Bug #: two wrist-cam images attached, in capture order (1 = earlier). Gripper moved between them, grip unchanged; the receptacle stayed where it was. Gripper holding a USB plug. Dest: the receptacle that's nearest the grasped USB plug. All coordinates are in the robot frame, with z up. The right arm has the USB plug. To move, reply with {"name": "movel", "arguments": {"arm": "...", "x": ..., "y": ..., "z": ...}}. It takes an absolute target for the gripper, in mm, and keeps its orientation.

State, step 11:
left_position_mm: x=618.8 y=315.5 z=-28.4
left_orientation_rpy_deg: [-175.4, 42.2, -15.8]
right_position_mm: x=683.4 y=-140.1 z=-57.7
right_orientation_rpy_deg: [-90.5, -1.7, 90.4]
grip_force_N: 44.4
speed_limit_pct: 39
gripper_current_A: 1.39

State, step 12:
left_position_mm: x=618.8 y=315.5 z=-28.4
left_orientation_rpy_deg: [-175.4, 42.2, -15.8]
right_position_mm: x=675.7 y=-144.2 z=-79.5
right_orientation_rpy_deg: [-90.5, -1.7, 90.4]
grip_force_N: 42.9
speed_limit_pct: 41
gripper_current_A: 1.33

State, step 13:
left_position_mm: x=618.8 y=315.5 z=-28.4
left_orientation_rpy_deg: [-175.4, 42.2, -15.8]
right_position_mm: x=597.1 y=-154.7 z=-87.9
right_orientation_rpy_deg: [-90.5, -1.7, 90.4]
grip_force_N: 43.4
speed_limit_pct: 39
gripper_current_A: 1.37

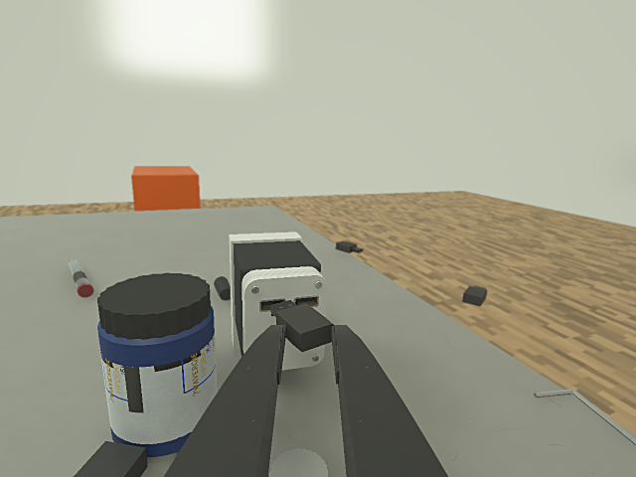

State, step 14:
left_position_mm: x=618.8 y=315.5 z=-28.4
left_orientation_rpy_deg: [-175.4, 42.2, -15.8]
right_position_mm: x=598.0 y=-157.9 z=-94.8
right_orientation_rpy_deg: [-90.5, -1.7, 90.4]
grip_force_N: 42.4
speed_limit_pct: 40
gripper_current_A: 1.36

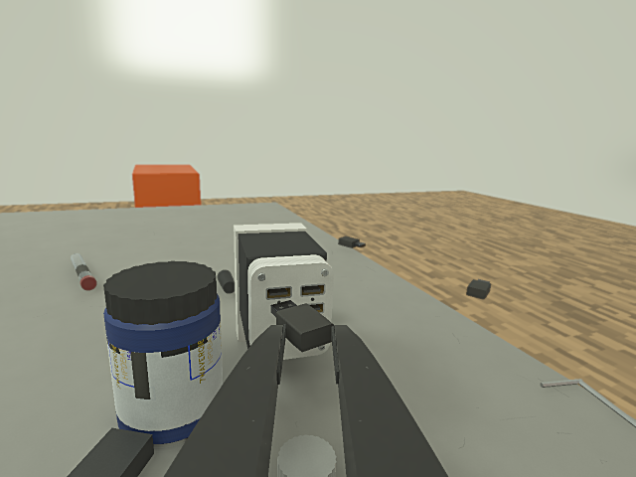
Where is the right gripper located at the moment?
x=598.0 y=-157.9 z=-94.8
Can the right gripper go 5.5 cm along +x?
{"name": "movel", "arguments": {"arm": "right", "x": 653.0, "y": -157.9, "z": -94.8}}
